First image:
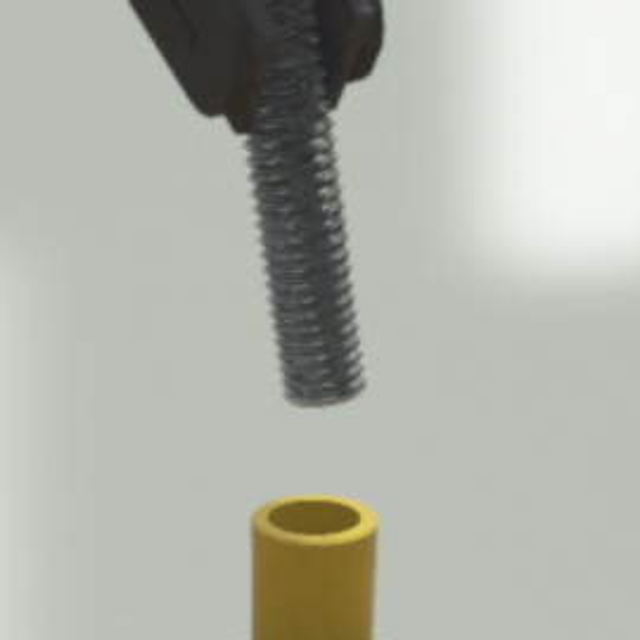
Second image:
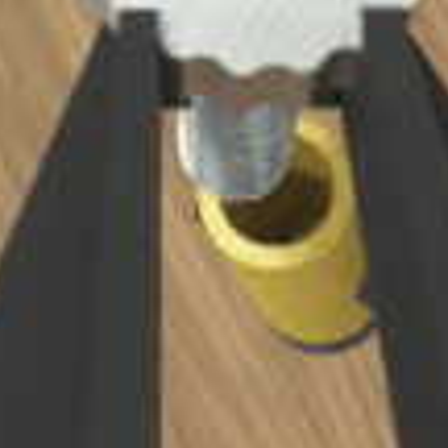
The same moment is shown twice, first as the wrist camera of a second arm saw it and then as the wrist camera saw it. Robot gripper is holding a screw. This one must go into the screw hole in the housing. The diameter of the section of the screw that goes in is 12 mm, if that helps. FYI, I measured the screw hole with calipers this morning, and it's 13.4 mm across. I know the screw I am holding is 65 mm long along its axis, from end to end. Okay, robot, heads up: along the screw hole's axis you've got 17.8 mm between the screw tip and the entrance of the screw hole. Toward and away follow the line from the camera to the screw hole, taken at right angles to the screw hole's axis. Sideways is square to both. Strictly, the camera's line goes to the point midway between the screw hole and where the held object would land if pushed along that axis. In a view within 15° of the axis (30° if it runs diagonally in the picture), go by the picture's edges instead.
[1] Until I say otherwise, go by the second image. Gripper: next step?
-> Swing the screw's back end 9° left and 5° to the far side, pivoting on its tip. Shift the screw 1.9 mm right. Then push it straight in.
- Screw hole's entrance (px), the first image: (314, 516)
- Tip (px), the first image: (325, 391)
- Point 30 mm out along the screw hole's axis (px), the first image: (317, 304)
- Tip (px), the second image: (235, 148)
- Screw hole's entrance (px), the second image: (275, 188)
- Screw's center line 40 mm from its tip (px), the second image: (247, 13)
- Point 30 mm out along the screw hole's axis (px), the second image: (234, 106)
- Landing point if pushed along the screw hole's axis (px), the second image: (259, 194)
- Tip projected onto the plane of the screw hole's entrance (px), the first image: (323, 513)

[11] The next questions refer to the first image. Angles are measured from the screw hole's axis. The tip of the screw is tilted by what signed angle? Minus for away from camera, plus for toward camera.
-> -6°

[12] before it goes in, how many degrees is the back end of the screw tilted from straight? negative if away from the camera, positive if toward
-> +6°

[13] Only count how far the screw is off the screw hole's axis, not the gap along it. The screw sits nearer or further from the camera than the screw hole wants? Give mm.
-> Further, 1.5 mm.

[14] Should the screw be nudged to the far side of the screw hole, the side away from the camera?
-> No

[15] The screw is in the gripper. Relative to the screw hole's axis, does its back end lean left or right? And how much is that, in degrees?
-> Left, 9°

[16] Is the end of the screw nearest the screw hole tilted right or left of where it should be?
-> right
